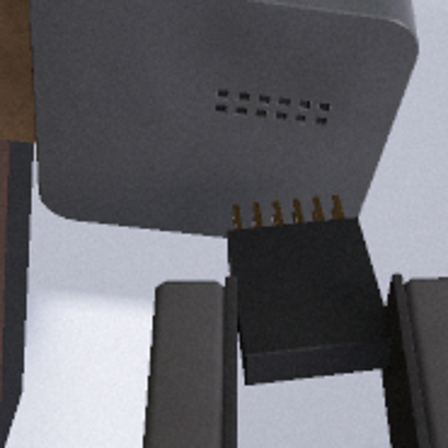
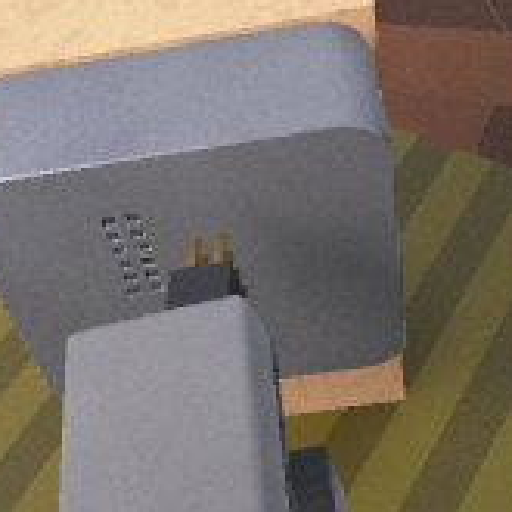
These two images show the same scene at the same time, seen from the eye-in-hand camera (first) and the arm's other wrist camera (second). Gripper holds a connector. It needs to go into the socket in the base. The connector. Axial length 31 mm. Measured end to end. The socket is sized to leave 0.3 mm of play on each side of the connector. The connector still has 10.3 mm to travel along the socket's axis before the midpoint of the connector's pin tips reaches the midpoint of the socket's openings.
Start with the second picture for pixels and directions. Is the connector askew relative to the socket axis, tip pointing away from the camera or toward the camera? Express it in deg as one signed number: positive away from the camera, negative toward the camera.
8.2
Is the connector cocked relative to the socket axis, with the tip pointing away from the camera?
Yes
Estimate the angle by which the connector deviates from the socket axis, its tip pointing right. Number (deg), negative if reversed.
6.7
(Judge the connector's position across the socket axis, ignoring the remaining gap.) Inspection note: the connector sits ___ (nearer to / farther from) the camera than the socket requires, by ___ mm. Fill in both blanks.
Nearer to, 6.9 mm
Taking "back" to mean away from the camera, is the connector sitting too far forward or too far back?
too far forward
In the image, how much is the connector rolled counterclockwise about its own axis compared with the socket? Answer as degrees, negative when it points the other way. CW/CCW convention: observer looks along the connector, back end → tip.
8.1
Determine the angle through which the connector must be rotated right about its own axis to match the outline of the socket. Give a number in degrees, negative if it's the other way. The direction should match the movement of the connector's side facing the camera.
8.1
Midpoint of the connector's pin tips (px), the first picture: (285, 208)
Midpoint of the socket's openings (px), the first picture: (272, 108)
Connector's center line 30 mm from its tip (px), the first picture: (317, 356)
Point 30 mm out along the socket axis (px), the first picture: (267, 251)
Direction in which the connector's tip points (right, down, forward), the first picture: [-0.13, -0.64, 0.76]
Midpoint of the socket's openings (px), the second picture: (134, 256)
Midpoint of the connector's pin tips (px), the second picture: (227, 282)
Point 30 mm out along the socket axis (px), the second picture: (138, 443)
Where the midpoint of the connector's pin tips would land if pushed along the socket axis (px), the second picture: (222, 223)
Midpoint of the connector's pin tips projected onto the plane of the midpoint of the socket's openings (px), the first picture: (286, 164)
